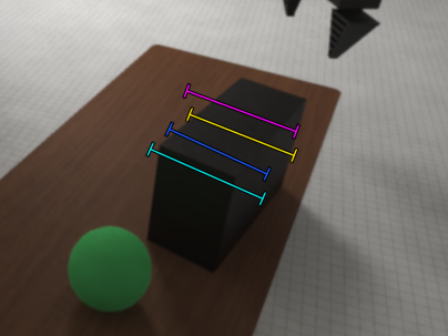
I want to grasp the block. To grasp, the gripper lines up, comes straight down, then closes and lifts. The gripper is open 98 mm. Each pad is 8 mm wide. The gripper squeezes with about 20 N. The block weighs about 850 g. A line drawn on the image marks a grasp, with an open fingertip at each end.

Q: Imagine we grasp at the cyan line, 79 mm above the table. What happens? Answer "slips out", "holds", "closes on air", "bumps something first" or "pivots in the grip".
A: pivots in the grip
